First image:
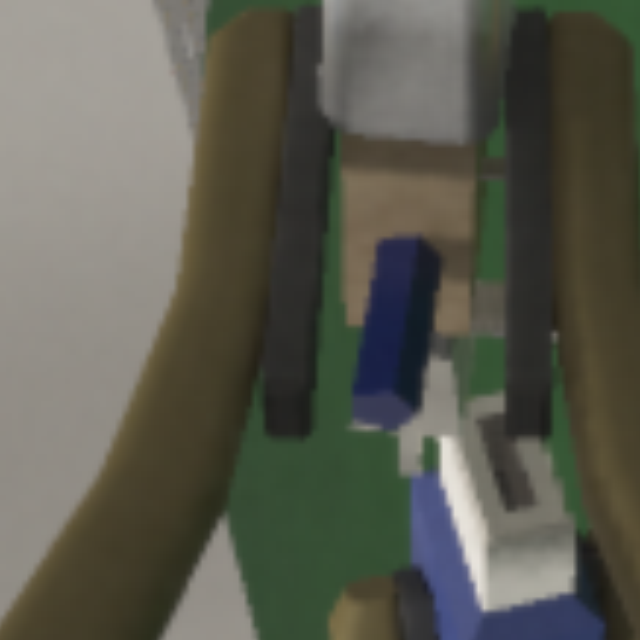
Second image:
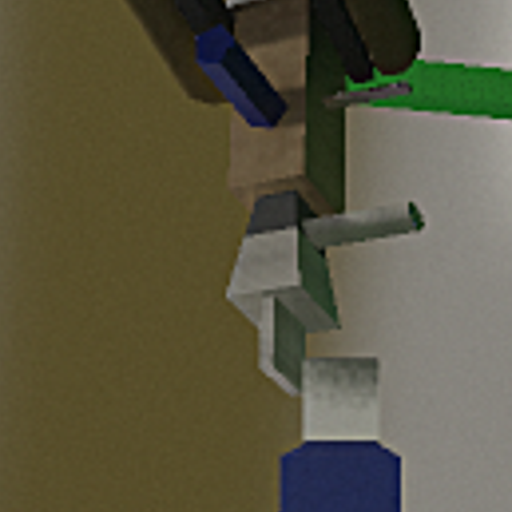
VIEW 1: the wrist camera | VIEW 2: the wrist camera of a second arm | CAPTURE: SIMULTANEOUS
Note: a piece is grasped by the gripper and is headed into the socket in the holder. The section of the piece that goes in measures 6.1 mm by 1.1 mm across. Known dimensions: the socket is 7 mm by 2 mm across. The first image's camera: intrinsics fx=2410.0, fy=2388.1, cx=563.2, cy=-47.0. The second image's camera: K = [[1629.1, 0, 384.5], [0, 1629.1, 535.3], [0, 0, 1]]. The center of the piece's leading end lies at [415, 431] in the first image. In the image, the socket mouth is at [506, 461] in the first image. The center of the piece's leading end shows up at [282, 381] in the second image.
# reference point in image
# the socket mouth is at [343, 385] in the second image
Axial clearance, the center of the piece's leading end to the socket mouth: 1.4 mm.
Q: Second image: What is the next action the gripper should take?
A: Tilt the piece's back end 3 deg further from the camera, pivoting on its leading end. Twist it 21 deg anticlockwise, as seen from its back end. Move the piece 4.7 mm to the right and 2.6 mm nearer to the camera. Then guide it straight in.
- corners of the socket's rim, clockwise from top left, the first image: [474, 418], [506, 411], [538, 505], [505, 513]
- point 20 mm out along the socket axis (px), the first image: [511, 233]
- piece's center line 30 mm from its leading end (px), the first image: [418, 83]
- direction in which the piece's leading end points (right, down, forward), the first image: [-0.05, 0.72, 0.70]
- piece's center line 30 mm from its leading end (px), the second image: [291, 49]
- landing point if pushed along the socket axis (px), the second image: [282, 398]
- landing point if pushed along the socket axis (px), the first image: [415, 446]
